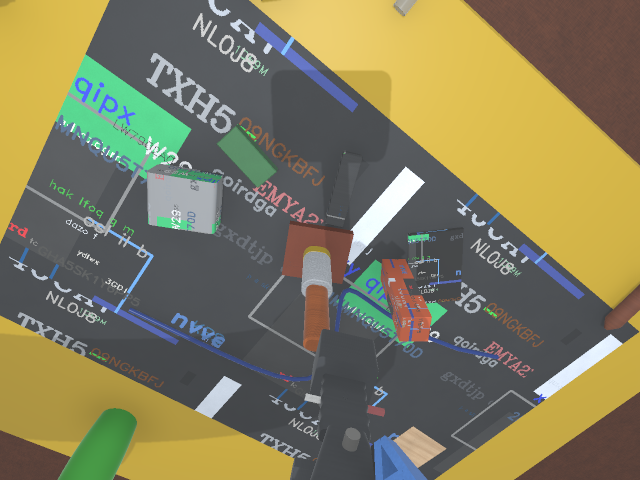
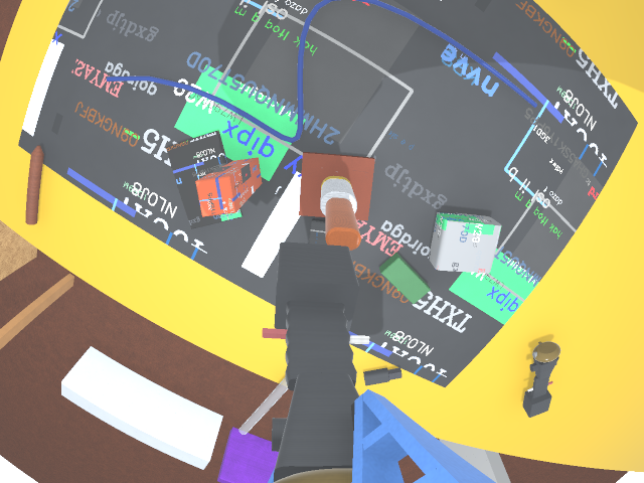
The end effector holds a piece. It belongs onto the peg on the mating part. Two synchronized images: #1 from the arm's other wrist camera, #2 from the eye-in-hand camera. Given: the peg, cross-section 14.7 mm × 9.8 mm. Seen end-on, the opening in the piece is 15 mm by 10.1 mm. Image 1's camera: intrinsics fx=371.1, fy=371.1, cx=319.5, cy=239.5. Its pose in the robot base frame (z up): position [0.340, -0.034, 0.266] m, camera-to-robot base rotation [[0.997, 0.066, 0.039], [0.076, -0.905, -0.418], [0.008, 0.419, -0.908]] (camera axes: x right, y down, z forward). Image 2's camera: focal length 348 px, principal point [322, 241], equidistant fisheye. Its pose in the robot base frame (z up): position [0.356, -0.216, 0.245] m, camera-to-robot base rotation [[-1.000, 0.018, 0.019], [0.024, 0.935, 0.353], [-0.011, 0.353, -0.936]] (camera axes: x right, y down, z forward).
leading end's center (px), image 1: [343, 352]
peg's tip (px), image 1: [316, 345]
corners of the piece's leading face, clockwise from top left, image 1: [322, 327], [374, 340], [363, 377], [312, 365]
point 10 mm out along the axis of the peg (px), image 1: [316, 359]
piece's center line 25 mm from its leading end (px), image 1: [343, 385]
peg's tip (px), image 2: [343, 240]
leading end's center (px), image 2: [312, 267]
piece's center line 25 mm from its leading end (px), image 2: [315, 310]
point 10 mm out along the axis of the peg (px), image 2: [344, 249]
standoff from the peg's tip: 11.6 mm
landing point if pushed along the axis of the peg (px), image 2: [313, 255]
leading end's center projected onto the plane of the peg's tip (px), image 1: [341, 337]
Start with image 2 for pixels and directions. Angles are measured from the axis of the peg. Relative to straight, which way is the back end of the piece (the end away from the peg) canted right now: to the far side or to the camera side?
Far side
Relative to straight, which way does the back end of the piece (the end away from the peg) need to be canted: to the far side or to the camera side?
Camera side
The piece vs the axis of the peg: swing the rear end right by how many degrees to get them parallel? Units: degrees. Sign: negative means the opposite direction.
-4
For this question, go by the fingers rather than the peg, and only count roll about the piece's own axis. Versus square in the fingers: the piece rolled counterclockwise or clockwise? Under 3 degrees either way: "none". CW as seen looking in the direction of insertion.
counterclockwise
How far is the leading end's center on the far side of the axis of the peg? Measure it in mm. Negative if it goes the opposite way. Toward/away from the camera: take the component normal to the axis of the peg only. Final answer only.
6.7
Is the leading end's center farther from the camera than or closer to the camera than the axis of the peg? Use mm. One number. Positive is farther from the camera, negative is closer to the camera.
6.7
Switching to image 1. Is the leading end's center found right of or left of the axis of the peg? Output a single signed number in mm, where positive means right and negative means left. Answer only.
13.3
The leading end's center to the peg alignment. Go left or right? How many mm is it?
13.3 mm left
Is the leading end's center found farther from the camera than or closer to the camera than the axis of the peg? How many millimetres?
5.0 mm closer
